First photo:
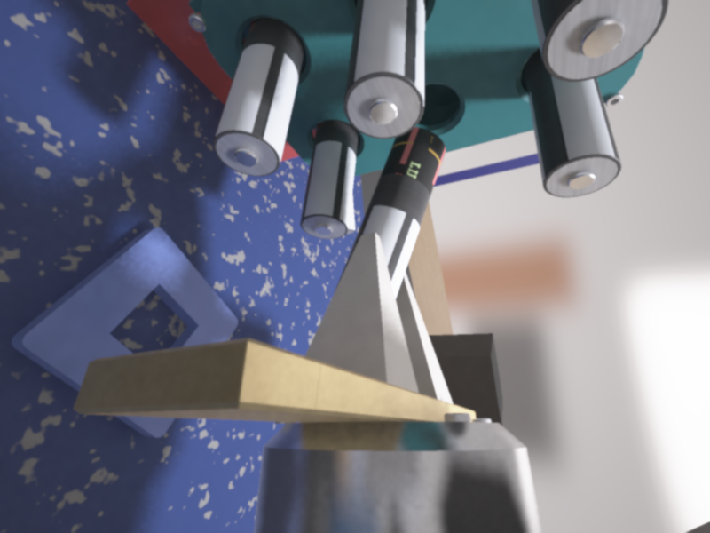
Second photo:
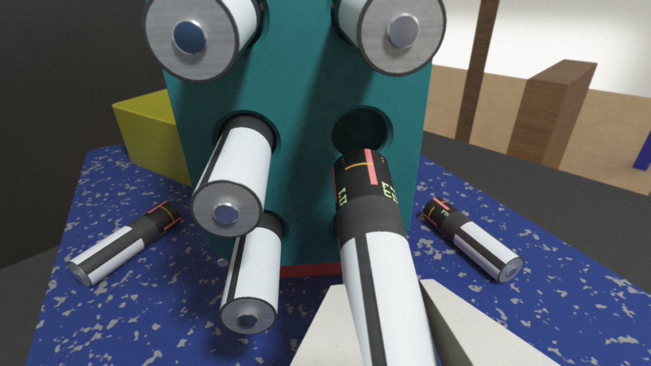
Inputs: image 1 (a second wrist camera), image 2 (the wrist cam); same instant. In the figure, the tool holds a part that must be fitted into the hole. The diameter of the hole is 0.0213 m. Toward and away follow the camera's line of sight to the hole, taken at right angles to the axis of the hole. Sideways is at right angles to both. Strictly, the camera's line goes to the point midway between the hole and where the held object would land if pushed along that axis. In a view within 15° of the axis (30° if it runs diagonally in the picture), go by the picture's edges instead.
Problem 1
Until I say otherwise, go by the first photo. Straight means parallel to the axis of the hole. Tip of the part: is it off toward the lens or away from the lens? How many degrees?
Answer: Toward the lens, 4.0°
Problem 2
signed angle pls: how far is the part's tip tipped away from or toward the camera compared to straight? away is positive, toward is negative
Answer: -4.0°
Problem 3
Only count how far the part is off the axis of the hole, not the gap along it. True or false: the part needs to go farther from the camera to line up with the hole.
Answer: True
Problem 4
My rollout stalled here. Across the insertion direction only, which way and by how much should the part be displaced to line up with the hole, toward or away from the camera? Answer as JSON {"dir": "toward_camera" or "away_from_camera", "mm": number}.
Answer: {"dir": "away_from_camera", "mm": 2}
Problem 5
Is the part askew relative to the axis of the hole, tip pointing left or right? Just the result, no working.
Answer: Right
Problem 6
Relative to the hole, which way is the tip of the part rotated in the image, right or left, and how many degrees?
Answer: Right, 16.6 degrees
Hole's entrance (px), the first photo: x=431, y=112
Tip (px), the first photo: x=420, y=145
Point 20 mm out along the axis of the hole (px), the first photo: x=431, y=153
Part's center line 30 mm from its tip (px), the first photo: x=393, y=219
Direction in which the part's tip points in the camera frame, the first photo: [0.34, -0.90, 0.26]
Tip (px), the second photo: x=359, y=168
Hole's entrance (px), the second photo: x=360, y=137
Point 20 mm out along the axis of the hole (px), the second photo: x=370, y=162
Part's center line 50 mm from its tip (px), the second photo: x=387, y=324
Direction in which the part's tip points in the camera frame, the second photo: [-0.06, -0.74, 0.67]
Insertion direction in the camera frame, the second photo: [-0.07, -0.51, 0.86]
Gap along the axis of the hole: 18 mm
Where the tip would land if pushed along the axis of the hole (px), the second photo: x=352, y=145
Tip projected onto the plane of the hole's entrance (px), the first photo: x=420, y=108
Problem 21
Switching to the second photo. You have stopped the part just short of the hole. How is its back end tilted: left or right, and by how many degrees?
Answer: Left, 6.5°
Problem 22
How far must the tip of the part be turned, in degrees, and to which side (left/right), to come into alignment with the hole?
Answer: 6.5 degrees, left
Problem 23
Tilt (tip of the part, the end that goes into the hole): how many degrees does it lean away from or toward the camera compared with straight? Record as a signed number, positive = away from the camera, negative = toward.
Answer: -15.8°
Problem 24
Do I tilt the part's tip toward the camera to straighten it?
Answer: No.
